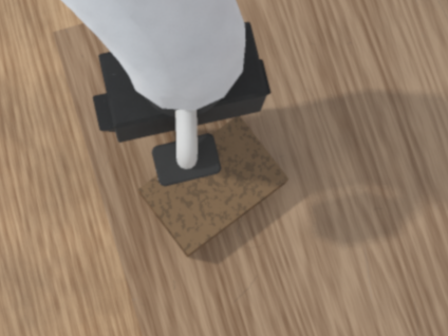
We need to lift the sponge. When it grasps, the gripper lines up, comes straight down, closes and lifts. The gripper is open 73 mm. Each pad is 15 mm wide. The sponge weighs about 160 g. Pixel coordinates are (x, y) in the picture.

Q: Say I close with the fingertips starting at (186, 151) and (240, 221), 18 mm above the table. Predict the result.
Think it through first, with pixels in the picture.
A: Way in: clear.
The fingers overlap it by 11 mm from their tips.
Width at the pads: 66 mm
Once gripped, the pads press on it head-on.
Weight: about 160 g
Center of mass: (212, 186), 0 mm horizontally from the middle of where it's gripped
The pads can hold that.
Answer: It's held firmly, and lifts cleanly.
